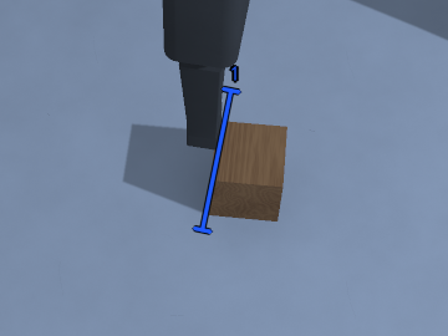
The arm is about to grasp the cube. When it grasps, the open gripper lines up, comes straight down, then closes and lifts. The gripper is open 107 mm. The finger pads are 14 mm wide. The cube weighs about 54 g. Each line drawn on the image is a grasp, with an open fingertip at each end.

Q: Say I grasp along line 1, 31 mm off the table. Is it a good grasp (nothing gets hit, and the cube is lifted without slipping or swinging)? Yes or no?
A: Yes
